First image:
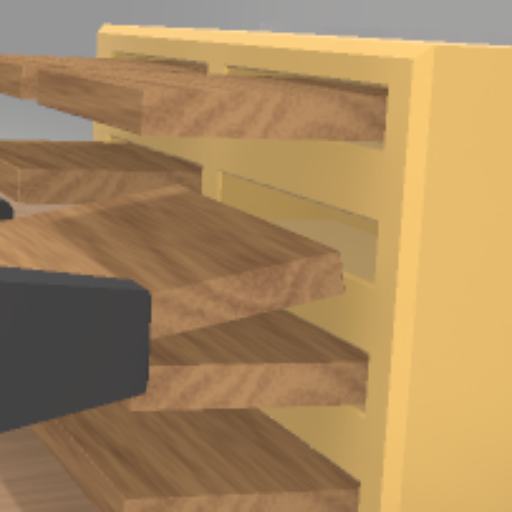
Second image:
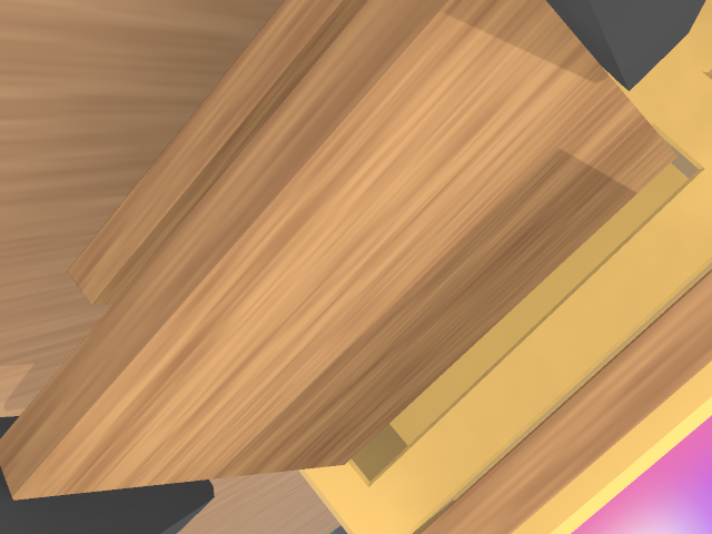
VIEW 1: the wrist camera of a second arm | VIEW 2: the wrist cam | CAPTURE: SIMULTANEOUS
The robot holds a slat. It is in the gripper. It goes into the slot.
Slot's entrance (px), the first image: (286, 221)
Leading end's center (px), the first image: (252, 232)
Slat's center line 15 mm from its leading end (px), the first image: (161, 252)
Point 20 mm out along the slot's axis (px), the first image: (162, 220)
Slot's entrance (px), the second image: (501, 316)
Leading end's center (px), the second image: (483, 308)
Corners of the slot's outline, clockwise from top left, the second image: (334, 440), (651, 127), (698, 168), (368, 482)
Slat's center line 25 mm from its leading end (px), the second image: (390, 286)
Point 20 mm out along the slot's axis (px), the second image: (462, 321)
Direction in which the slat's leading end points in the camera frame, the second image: [0.55, 0.14, 0.82]
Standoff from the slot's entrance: 0.005 m
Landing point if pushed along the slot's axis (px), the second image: (492, 307)
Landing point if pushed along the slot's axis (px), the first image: (285, 232)
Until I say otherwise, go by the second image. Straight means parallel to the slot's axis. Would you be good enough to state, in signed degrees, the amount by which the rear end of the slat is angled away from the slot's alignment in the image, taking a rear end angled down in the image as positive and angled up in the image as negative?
-7°
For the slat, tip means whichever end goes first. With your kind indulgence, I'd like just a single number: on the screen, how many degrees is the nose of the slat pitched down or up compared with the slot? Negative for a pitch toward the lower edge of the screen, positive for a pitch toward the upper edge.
-7°
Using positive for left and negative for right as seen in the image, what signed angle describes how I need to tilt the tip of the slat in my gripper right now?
10°
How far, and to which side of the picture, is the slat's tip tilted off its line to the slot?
10° to the right
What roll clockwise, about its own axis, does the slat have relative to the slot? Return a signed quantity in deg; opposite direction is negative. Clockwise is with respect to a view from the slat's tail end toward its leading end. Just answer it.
2
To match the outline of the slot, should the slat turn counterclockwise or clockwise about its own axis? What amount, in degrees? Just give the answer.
2° counterclockwise
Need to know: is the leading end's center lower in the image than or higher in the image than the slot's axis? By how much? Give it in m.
0.001 m higher
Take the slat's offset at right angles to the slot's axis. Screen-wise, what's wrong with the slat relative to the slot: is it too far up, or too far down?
It's too far up on the screen.
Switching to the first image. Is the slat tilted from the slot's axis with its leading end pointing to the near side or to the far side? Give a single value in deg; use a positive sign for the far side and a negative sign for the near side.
1
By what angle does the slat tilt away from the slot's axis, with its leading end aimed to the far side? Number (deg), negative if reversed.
1
